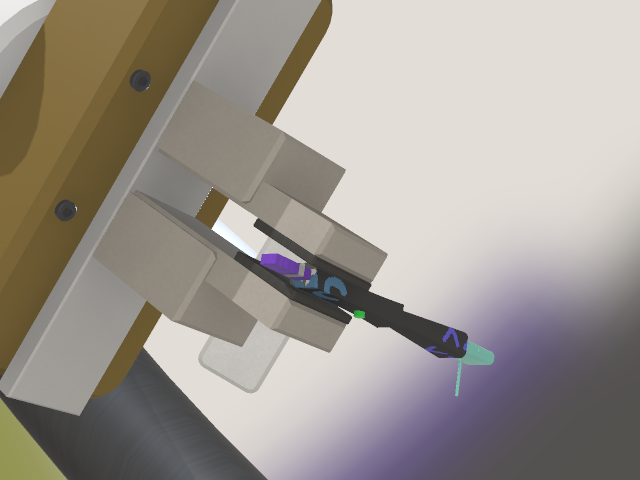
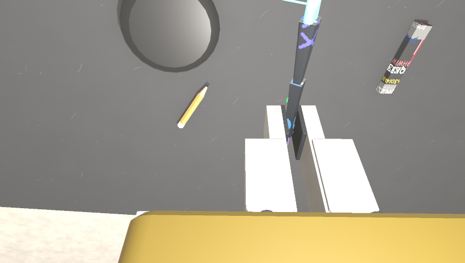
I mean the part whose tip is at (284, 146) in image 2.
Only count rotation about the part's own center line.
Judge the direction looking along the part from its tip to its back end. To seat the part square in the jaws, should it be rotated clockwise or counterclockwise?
Clockwise
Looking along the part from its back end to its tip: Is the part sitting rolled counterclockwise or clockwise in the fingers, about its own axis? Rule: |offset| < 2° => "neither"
Clockwise
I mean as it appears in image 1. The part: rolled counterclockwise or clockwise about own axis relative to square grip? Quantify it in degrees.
28.5° counterclockwise
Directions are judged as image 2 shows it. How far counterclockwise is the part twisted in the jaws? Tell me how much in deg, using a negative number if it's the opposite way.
-28.5
